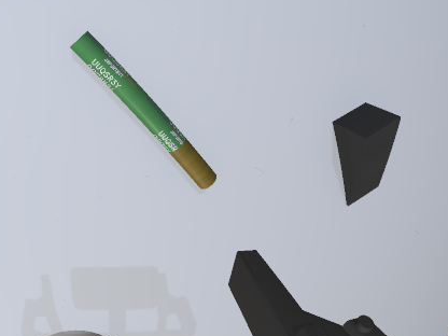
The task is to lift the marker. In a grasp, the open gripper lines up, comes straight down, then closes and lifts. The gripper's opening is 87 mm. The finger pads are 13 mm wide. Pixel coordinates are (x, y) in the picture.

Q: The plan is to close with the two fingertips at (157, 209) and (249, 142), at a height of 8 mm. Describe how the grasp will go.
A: It's held firmly, and lifts cleanly.
